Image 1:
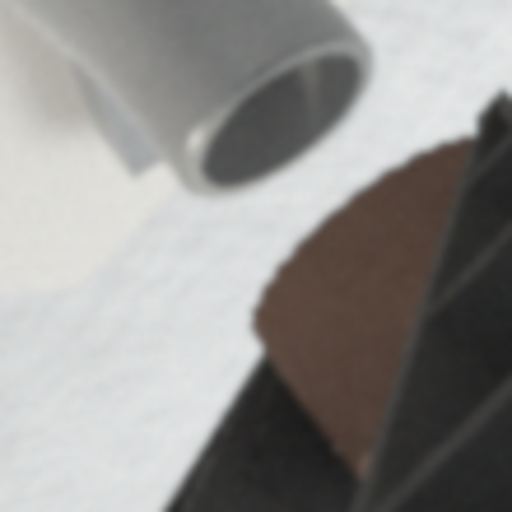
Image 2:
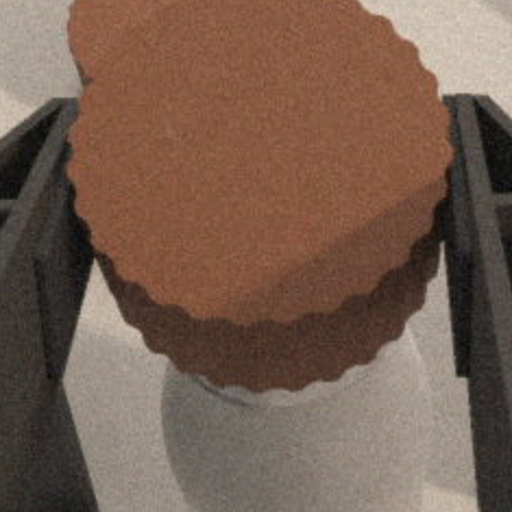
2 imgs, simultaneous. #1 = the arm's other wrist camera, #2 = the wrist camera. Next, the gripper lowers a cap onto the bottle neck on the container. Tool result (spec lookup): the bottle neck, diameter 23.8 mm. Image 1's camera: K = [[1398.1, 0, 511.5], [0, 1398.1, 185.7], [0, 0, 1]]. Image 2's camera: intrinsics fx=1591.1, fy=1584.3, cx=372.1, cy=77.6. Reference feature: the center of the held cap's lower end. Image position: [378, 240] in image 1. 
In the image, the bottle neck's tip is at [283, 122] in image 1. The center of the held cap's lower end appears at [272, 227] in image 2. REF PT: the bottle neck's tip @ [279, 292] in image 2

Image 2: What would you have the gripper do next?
It's lined up and straight, so push it straight on.

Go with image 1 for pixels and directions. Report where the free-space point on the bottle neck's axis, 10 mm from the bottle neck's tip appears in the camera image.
[341, 194]

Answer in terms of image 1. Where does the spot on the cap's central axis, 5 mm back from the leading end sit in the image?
[409, 278]

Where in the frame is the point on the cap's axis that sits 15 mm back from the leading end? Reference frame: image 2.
[261, 155]

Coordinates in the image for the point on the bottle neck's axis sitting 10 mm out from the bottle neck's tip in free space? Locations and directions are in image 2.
[274, 254]

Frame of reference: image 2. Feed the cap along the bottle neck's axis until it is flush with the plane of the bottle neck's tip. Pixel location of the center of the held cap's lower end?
[280, 289]

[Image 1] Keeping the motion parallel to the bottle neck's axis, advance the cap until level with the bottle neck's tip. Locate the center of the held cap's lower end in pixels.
[284, 122]
